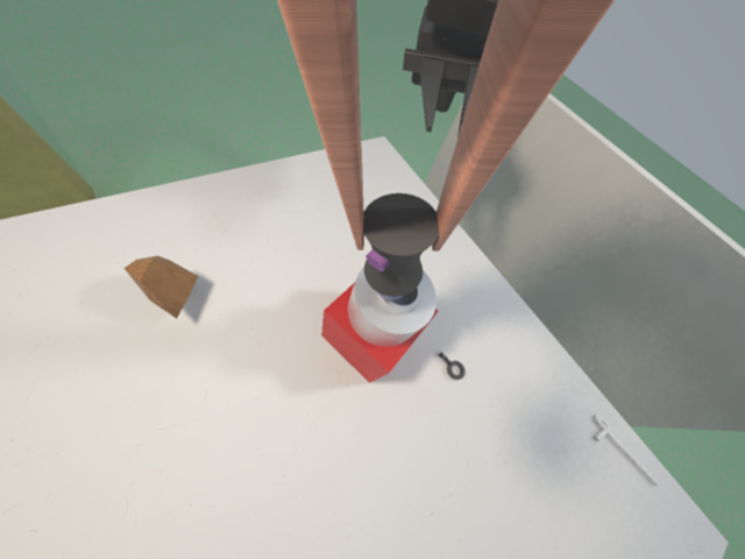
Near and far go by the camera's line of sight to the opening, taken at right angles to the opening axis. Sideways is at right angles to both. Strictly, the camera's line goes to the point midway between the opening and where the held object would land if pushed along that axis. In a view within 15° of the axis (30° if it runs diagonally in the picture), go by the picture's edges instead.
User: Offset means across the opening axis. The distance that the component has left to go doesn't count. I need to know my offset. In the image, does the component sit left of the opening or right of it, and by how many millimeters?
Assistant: Left of it, 9.3 mm
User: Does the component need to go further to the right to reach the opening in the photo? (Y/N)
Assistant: Y
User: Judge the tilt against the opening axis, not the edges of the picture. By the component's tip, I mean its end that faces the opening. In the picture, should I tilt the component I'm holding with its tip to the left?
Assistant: Yes
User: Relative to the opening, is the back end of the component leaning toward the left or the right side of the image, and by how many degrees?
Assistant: Toward the left side, 9 degrees
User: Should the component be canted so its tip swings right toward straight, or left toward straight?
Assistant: Left
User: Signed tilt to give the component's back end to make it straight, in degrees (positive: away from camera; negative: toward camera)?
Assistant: +6°
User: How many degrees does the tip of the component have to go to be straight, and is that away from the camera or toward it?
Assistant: 6°, toward the camera
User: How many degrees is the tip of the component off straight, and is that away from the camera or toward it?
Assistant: 6°, away from the camera
